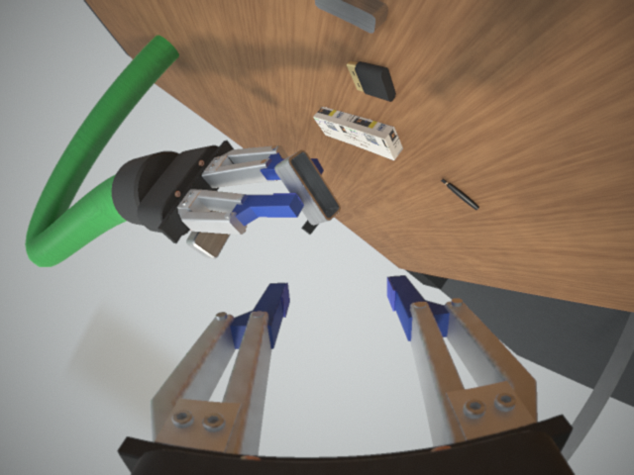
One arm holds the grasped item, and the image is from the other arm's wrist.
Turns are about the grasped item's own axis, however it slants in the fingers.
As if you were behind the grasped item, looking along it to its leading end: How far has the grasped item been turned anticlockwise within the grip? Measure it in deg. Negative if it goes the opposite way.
17
